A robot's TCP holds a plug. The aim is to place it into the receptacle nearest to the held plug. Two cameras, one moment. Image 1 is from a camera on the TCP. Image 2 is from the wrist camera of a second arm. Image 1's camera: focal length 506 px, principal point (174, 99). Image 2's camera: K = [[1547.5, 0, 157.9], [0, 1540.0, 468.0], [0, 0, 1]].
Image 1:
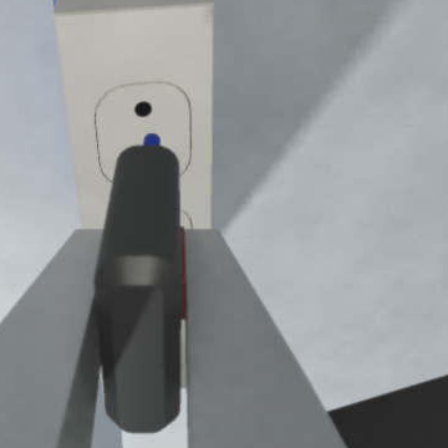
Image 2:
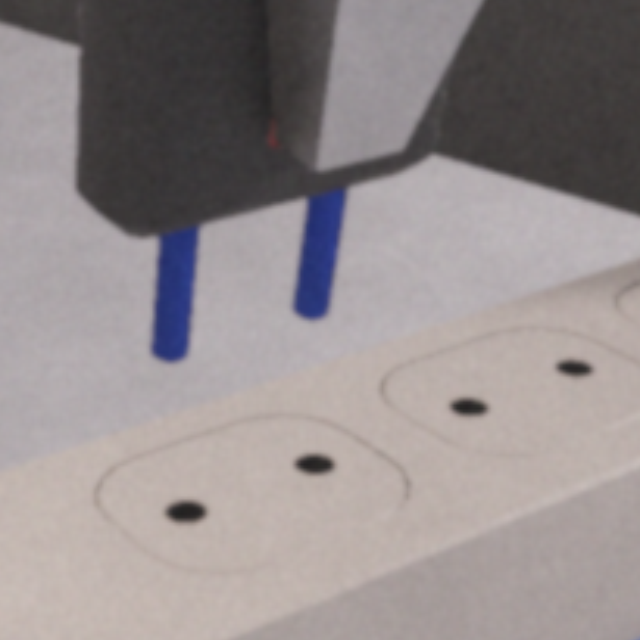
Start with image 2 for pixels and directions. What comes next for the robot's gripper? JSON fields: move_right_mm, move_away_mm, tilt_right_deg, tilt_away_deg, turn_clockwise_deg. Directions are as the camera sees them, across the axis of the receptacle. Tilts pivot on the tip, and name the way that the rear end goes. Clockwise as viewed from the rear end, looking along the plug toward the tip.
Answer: {"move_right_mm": 1.3, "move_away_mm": 1.3, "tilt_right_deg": -6, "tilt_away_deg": 8, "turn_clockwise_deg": -1}
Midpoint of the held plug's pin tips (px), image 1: (152, 170)
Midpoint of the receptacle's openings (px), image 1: (144, 137)
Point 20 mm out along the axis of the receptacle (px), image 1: (153, 173)
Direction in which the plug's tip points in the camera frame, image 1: [0.00, -0.43, 0.90]
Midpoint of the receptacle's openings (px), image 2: (252, 487)
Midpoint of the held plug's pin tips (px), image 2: (241, 333)
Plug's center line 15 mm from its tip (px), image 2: (254, 217)
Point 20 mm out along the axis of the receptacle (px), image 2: (252, 339)
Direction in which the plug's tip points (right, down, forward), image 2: [-0.06, 0.77, 0.64]
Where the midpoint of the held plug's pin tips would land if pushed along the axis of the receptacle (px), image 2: (241, 493)
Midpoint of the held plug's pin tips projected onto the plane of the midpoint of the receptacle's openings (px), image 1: (143, 132)
